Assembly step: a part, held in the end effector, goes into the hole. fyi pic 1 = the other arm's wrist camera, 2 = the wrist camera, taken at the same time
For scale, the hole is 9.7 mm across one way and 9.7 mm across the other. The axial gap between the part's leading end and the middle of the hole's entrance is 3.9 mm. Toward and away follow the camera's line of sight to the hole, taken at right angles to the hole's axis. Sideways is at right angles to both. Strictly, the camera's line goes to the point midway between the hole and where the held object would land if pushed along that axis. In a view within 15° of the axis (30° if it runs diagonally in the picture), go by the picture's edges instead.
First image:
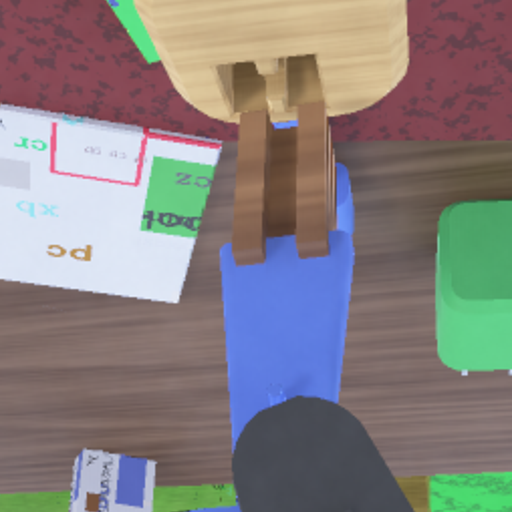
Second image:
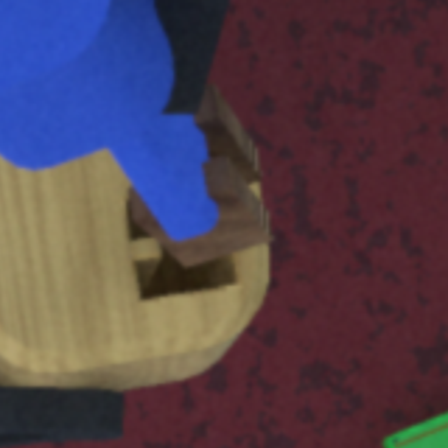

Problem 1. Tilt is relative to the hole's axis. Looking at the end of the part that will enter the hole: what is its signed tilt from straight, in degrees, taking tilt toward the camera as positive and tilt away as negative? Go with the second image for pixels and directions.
-14°
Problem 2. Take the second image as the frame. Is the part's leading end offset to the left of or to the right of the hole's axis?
Right
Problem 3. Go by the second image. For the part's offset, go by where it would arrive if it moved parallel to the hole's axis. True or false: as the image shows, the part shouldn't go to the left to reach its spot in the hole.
False
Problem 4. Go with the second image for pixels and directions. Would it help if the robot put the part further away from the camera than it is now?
No
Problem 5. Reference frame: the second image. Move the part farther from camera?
No
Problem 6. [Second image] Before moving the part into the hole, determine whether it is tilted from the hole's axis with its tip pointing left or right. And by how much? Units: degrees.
18 degrees right
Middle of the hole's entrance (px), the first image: (271, 87)
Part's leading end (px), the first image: (289, 138)
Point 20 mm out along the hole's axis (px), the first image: (276, 277)
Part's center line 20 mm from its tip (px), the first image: (286, 285)
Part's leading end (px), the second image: (222, 210)
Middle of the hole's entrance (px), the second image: (182, 241)
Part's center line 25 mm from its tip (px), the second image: (153, 130)
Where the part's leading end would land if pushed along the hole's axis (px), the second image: (214, 223)
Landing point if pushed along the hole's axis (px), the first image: (288, 103)
